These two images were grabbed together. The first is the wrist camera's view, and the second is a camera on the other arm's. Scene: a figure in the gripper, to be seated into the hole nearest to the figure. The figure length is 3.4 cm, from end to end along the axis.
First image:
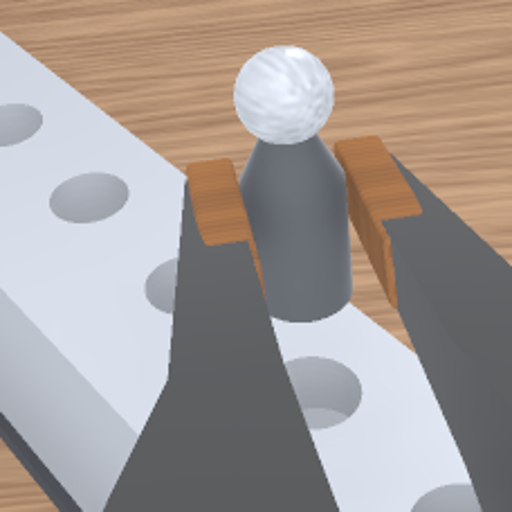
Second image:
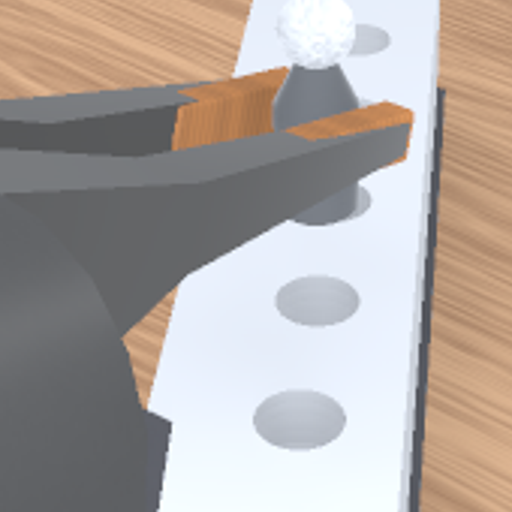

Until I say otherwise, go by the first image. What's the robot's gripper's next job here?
It's lined up and straight, so guide it straight in.
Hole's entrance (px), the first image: [311, 392]
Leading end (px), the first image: [302, 290]
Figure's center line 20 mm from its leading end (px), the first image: [289, 159]
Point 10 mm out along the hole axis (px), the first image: [305, 335]
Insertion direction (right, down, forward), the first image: [0.18, 0.82, 0.55]
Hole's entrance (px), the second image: [317, 300]
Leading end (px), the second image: [316, 204]
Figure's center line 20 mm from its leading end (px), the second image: [316, 85]
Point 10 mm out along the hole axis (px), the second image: [317, 245]
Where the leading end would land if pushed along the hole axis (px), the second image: [317, 301]
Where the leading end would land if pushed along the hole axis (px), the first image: [312, 393]
